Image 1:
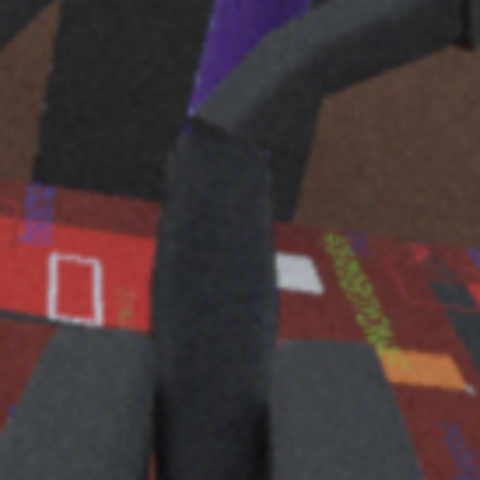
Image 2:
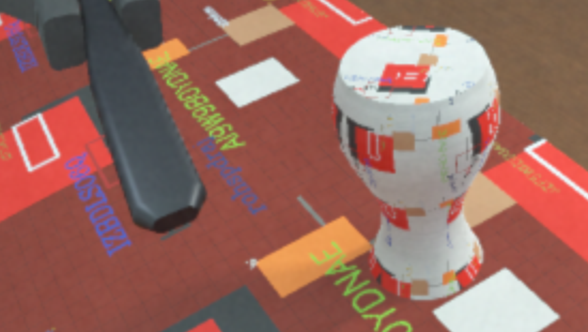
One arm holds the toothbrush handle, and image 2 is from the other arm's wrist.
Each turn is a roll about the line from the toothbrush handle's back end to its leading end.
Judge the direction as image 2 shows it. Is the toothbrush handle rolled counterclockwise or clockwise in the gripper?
counterclockwise
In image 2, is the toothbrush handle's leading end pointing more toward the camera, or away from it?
toward
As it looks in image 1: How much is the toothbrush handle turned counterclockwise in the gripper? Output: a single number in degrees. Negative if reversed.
-9
